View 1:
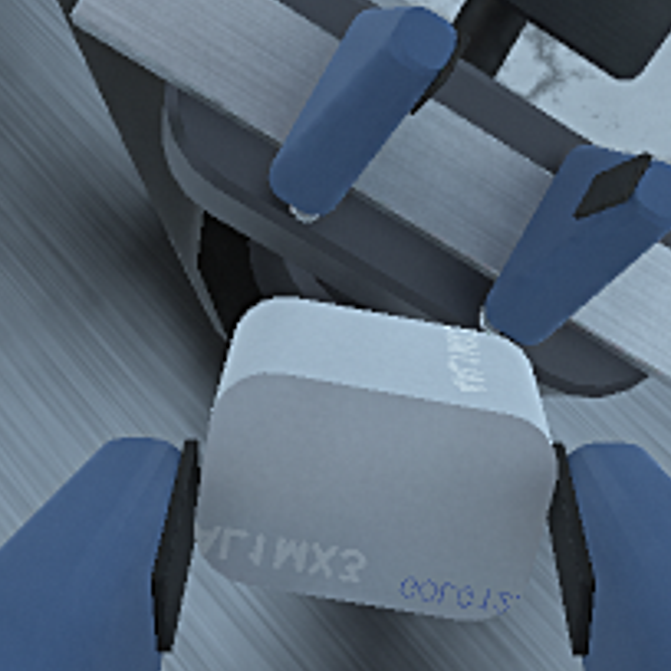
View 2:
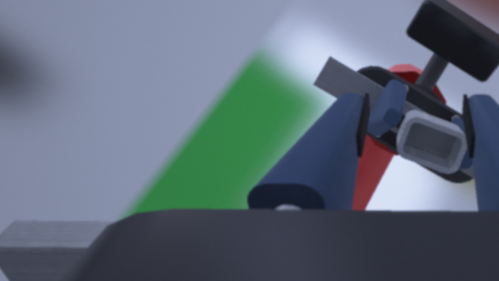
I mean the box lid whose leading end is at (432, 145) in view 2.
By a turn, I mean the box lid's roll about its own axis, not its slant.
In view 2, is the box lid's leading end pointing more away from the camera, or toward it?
toward
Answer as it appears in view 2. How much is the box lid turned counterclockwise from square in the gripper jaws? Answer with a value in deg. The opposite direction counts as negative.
10.3
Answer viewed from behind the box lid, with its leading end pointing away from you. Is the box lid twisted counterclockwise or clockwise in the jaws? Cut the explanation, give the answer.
clockwise
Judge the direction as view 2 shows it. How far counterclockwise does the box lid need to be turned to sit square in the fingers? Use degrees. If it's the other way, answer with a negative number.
-10.3
